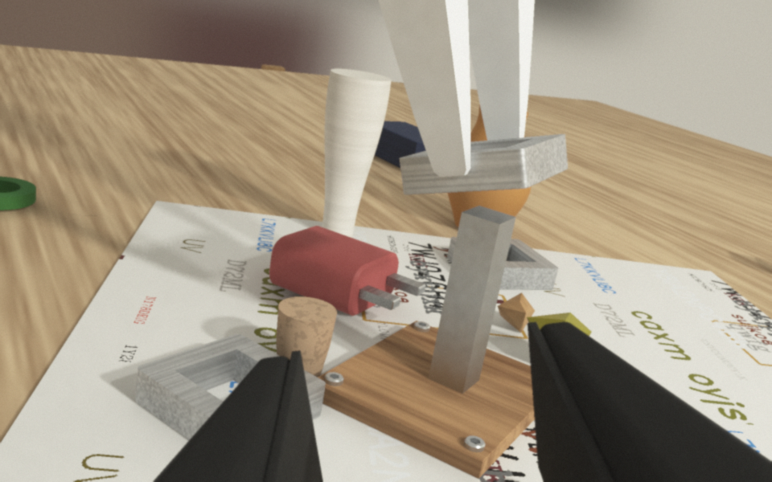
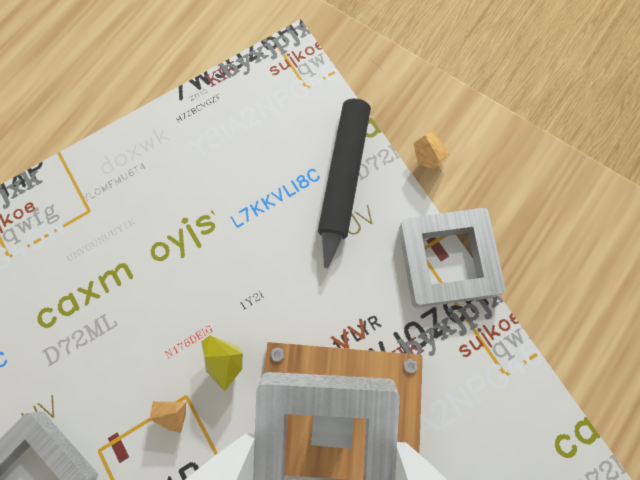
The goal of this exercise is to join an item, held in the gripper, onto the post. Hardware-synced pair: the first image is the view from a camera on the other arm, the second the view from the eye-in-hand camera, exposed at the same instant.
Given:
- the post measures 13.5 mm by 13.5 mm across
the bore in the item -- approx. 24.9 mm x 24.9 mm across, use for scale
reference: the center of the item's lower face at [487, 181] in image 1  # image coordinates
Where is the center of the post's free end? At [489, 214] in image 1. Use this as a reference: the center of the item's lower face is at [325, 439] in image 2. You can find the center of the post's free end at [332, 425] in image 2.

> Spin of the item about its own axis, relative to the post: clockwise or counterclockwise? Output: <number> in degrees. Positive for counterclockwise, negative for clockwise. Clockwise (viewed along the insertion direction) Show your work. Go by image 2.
Across its leading end, its midline runs from [259, 436] to [391, 443]
Matched to the post, that would run from [259, 434] to [391, 445]
So it's rolled about 2° counterclockwise
=> 2
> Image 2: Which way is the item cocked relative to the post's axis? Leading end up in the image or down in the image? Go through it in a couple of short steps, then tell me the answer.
Leading end at [325, 439]
10 mm back along its center line: [324, 454]
If it were straight, that would be at [324, 443]
The difference has a component of 11.3 px down in the image
At about 3.58 px/mm, that's 11.3 / 3.58 = 3.2 mm
Its tail end leans asin(3.2 / 10) = 19° that way, so its leading end points up in the image
=> Up
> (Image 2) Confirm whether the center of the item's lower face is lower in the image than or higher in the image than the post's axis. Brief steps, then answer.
Leading end at [325, 439], post at [332, 425]
Gap along the axis ≈ 10.0 mm
Pushed straight on, it lands at [326, 436]
Its miss has a component of 10.9 px down in the image
Scale that way ≈ 3.15 px/mm
Offset = 10.9 / 3.15 = 3.5 mm
=> Lower
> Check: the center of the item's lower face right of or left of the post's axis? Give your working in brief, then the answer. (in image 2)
Leading end at [325, 439], post at [332, 425]
Gap along the axis ≈ 10.0 mm
Pushed straight on, it lands at [326, 436]
Its miss has a component of 6.8 px left
Scale that way ≈ 2.97 px/mm
Offset = 6.8 / 2.97 = 2.3 mm
=> Left
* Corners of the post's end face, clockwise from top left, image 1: [461, 212], [479, 205], [515, 216], [499, 224]
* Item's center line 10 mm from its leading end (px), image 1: [484, 151]
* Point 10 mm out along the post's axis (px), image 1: [495, 185]
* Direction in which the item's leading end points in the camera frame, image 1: [0.12, 0.98, 0.18]
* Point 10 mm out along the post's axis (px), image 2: [332, 428]
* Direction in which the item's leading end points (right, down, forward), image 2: [0.04, -0.06, 1.00]
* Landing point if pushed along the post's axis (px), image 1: [481, 210]
